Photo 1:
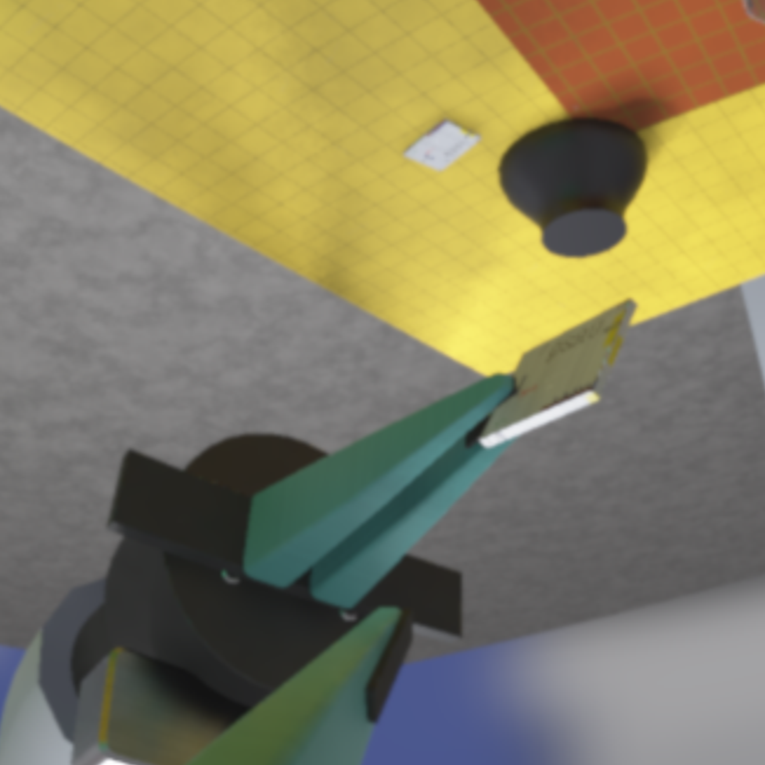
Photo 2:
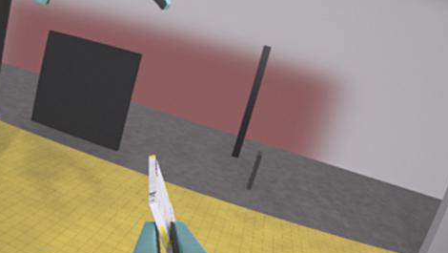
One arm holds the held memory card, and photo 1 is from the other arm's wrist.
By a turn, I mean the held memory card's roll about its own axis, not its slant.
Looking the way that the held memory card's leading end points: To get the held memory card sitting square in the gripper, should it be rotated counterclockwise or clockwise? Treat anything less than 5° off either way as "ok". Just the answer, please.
clockwise
